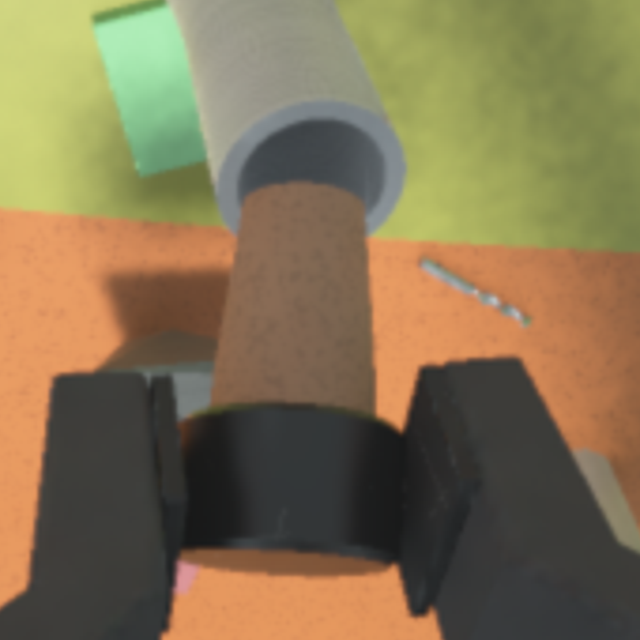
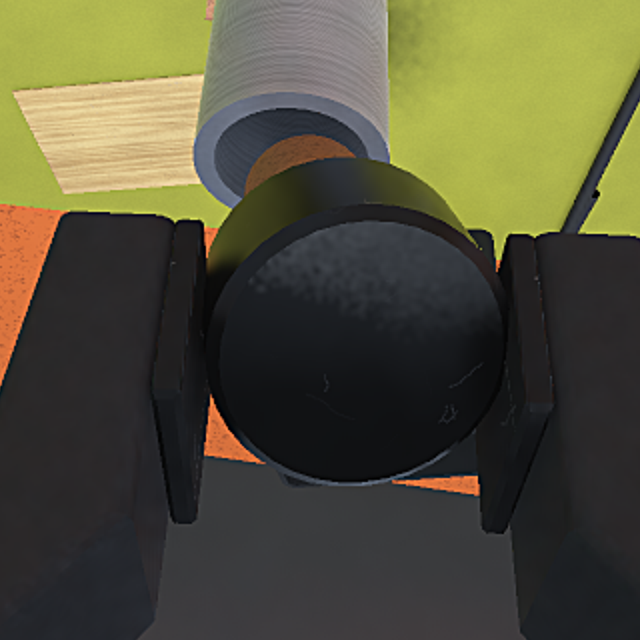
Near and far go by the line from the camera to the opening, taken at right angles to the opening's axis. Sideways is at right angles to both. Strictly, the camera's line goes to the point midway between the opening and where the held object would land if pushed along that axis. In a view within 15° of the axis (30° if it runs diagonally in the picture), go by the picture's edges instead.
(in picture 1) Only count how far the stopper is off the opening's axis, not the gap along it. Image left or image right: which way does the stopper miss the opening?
Image left

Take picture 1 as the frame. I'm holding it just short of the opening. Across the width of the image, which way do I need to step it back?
To the right.

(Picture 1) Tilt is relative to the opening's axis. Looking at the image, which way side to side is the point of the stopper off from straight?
Right

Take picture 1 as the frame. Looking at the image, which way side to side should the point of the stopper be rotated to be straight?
Left

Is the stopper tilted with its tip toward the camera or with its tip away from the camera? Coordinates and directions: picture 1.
It's tilted 27° with its tip toward the camera.

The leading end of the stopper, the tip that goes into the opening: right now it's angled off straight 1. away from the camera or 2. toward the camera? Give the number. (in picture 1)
2

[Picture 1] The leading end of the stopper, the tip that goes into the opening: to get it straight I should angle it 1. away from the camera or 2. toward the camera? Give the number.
1
